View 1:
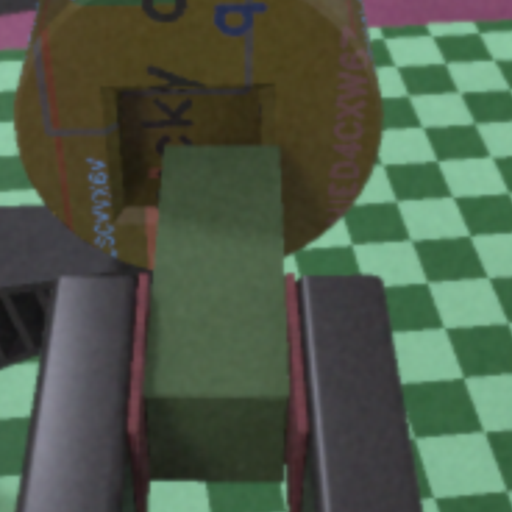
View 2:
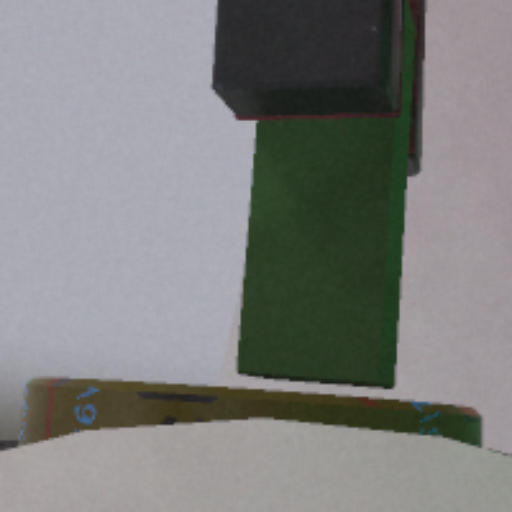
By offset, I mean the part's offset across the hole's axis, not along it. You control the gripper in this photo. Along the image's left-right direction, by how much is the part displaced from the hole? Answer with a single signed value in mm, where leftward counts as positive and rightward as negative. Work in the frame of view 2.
-5.9 mm

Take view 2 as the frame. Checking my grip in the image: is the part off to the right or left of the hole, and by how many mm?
Right, 5.9 mm

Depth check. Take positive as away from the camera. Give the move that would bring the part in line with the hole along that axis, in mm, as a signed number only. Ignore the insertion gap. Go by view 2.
-4.2

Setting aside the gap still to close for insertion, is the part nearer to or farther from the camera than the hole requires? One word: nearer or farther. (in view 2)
farther
